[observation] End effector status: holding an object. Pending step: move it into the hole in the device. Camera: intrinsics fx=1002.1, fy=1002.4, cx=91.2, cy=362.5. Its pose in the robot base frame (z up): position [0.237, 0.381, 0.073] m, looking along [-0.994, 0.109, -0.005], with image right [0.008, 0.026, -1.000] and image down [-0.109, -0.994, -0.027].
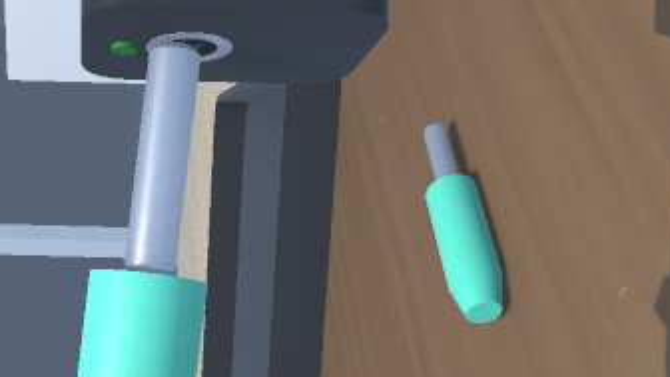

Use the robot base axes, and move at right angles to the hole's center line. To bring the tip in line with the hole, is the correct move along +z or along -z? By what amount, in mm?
-z, 1 mm
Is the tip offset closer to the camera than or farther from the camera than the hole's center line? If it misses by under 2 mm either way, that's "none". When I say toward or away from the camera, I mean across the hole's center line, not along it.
none
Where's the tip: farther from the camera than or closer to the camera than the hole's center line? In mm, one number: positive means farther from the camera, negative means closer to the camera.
-1
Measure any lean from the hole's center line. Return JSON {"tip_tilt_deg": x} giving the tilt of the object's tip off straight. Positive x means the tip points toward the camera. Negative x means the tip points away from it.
{"tip_tilt_deg": 1.6}
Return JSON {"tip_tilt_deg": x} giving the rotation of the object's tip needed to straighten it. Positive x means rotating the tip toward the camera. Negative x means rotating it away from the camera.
{"tip_tilt_deg": -1.6}
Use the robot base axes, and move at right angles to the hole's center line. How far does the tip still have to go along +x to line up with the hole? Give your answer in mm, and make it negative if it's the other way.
-1
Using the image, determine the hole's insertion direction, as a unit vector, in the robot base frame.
[0.09, 1.00, 0.00]
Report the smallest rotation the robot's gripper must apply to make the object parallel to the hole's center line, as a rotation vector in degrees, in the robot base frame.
[5, 0, 2]
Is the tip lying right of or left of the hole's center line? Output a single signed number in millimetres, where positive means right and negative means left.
-1
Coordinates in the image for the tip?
(176, 47)
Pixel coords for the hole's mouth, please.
(188, 47)
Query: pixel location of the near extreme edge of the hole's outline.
(189, 37)
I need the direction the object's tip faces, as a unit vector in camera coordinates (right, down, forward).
[0.12, -0.99, -0.02]
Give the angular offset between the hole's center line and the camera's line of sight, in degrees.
71.3°
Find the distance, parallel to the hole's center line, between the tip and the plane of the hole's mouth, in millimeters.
0 mm
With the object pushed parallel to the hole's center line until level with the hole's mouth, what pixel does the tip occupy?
(176, 43)
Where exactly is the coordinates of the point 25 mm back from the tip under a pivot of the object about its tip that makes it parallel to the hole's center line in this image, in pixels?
(167, 368)
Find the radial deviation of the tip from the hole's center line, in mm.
1 mm
